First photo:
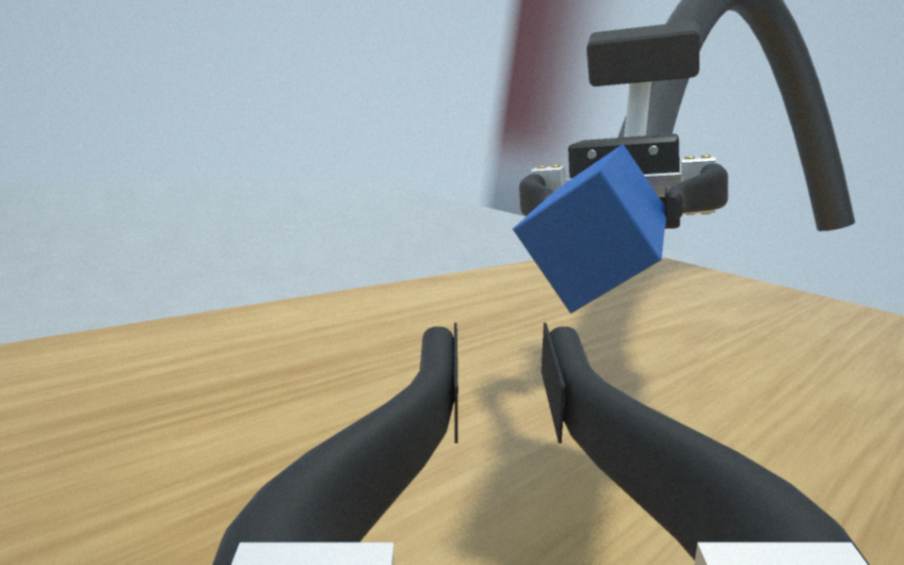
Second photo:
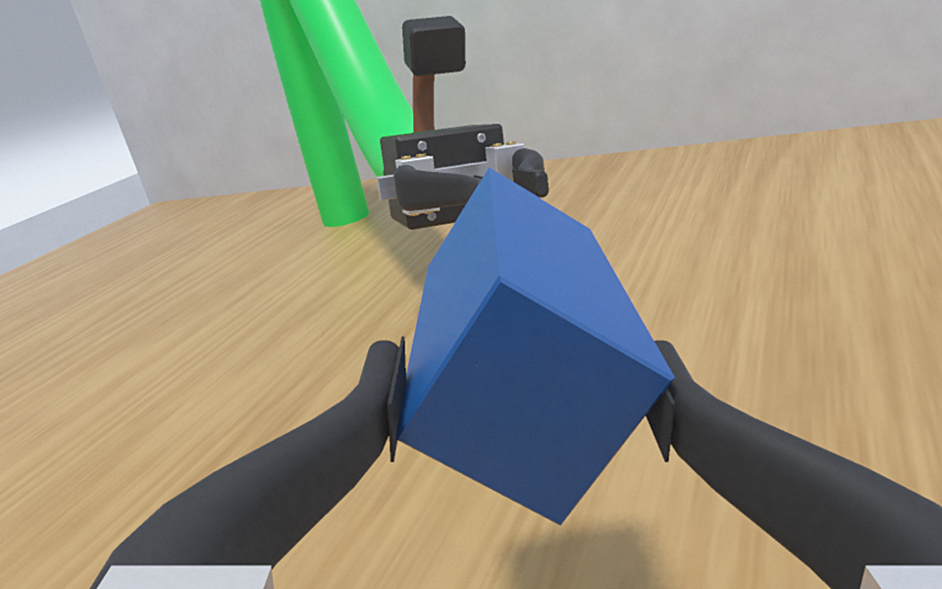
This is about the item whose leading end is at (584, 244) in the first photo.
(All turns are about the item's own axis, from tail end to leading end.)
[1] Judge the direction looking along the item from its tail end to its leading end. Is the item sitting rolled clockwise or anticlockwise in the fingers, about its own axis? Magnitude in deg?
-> 31 deg clockwise
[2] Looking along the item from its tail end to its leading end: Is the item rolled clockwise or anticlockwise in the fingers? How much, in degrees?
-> 31 deg clockwise
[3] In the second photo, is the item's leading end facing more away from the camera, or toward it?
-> away
